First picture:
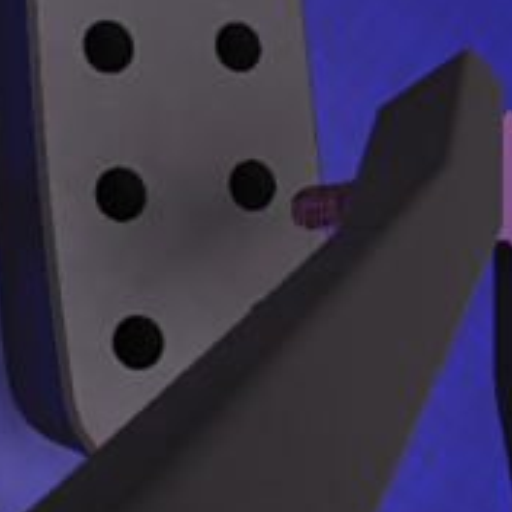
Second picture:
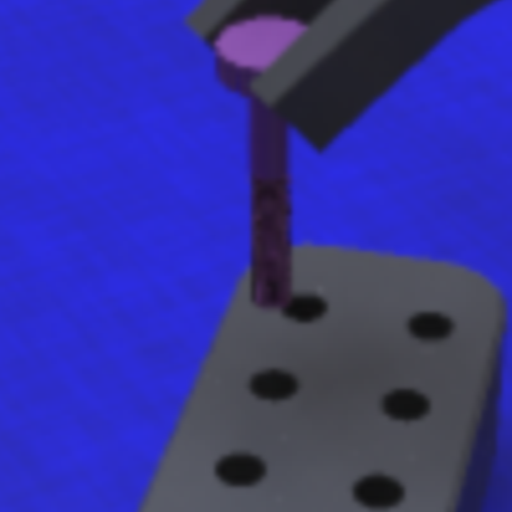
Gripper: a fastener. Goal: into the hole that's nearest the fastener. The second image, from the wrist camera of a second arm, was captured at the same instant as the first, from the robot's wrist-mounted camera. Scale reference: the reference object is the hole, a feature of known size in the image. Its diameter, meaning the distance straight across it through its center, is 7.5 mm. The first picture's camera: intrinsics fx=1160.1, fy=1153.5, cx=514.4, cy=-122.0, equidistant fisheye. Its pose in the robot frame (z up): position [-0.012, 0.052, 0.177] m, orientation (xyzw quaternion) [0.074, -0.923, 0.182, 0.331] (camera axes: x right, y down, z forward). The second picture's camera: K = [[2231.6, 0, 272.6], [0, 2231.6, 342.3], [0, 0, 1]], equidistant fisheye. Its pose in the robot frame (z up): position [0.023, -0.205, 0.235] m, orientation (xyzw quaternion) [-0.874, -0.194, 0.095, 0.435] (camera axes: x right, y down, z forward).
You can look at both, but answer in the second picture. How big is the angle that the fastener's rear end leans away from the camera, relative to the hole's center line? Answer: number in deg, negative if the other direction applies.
0
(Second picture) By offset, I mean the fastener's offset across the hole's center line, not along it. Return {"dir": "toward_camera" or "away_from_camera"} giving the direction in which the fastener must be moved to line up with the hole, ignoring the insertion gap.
{"dir": "toward_camera"}
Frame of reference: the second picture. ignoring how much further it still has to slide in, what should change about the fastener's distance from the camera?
make it closer
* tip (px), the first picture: (308, 209)
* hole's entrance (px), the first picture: (252, 185)
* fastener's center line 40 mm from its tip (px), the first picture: (500, 182)
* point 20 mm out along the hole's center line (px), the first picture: (324, 174)
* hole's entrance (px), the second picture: (273, 385)
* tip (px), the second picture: (271, 299)
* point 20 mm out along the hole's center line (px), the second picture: (274, 275)
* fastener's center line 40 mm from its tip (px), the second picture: (268, 64)
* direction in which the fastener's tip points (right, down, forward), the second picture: [0.01, 0.79, 0.61]
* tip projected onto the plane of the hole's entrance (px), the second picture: (271, 366)
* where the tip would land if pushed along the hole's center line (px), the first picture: (264, 213)
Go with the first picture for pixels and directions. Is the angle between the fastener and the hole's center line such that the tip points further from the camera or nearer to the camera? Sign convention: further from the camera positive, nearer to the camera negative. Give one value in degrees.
-1
